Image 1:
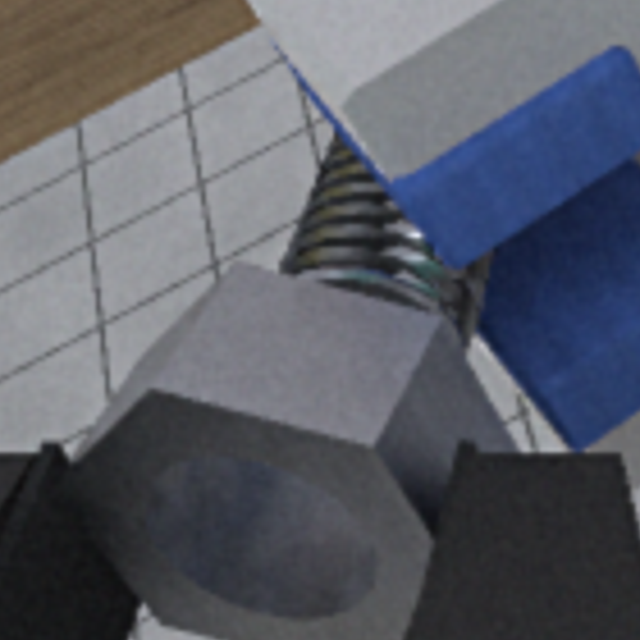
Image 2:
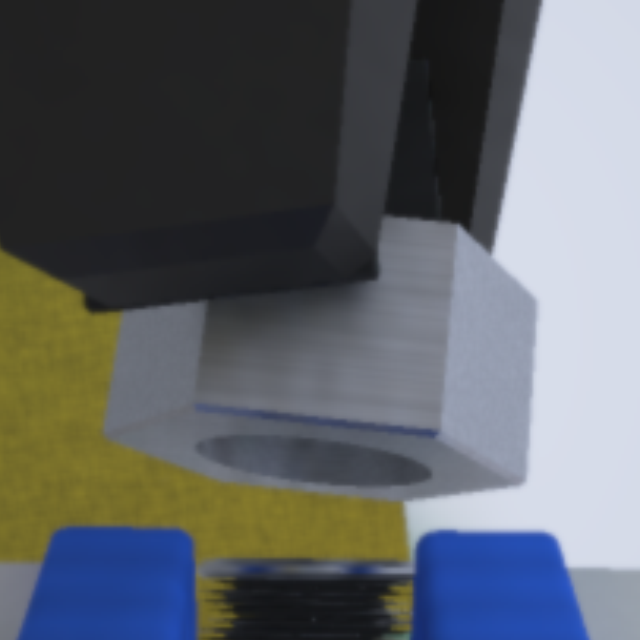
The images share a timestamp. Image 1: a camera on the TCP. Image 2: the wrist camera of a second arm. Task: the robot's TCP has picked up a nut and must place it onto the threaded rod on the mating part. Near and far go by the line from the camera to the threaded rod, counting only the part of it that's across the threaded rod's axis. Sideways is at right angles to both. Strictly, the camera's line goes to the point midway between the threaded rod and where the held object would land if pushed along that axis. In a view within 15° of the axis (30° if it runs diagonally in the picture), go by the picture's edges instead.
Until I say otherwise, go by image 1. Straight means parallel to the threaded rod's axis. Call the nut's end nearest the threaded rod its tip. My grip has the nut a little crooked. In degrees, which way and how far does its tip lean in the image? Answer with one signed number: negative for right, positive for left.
-8°

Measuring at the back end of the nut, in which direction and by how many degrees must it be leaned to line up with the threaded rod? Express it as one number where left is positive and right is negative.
-8°

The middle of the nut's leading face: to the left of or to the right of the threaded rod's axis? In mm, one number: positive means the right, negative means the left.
-0.2

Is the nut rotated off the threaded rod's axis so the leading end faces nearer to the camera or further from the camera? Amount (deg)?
further, 1°
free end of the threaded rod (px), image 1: (362, 344)
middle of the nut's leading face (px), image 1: (336, 407)
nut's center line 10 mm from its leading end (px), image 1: (262, 538)
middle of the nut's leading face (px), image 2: (312, 462)
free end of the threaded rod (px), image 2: (309, 560)
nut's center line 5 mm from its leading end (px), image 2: (323, 370)
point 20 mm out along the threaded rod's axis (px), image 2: (312, 186)
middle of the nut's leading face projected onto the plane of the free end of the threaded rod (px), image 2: (312, 560)
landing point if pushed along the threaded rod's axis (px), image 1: (358, 343)

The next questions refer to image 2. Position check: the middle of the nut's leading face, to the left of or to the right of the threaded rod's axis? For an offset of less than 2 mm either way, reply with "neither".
neither
